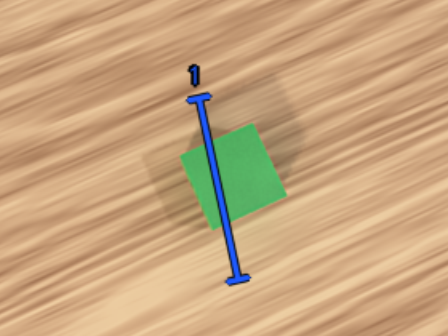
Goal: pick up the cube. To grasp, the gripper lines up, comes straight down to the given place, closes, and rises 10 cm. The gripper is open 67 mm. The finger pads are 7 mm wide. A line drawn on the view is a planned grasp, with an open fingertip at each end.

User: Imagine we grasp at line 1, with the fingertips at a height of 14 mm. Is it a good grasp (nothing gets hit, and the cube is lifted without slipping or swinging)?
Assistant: Yes.
